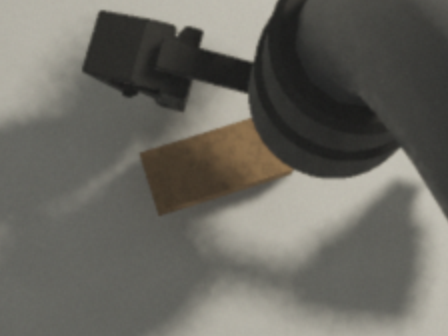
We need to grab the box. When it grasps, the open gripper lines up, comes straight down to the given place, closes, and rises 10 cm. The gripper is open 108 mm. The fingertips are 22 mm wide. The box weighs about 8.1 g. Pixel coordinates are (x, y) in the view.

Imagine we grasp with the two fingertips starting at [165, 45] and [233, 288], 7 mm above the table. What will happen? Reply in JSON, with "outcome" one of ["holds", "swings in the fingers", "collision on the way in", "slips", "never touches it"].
{"outcome": "holds"}
